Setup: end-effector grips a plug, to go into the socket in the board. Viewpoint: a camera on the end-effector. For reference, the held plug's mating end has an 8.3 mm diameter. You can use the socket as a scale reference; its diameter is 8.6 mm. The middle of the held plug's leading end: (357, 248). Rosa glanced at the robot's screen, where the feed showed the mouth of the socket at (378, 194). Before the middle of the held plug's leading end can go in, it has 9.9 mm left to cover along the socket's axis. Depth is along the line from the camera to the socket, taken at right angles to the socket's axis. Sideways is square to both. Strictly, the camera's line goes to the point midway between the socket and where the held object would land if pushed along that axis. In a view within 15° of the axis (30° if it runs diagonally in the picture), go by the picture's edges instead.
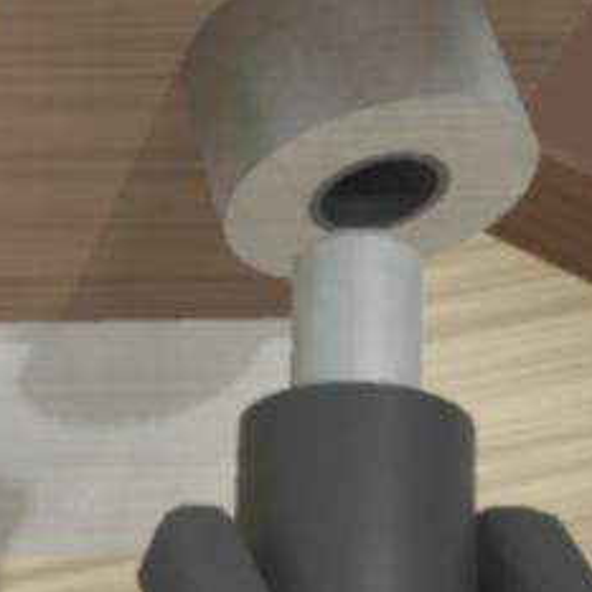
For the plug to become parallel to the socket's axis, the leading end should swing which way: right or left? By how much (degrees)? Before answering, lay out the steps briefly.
Leading end at (357, 248)
20 mm back along its center line: (353, 509)
If it were straight, that would be at (440, 494)
The difference has a component of 88.5 px left
At about 16.53 px/mm, that's 88.5 / 16.53 = 5.4 mm
Its tail end leans asin(5.4 / 20) = 16° that way, so its leading end points right
Answer: Left, 16 degrees
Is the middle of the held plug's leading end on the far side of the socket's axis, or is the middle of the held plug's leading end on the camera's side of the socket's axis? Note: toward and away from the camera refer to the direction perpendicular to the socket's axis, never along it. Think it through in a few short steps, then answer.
Leading end at (357, 248), socket at (378, 194)
Gap along the axis ≈ 9.9 mm
Pushed straight in, it lands at (320, 140)
Its miss has a component of 69.4 px towards the camera
Scale that way ≈ 7.6 px/mm
Offset = 69.4 / 7.6 = 9.1 mm
Answer: Camera's side
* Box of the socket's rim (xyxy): [318, 158, 438, 228]
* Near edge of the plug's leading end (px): (349, 228)
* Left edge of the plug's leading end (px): (313, 252)
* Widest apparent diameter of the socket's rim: 124 px
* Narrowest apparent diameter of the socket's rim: 62 px
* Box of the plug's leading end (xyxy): [312, 228, 402, 268]
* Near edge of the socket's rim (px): (368, 163)
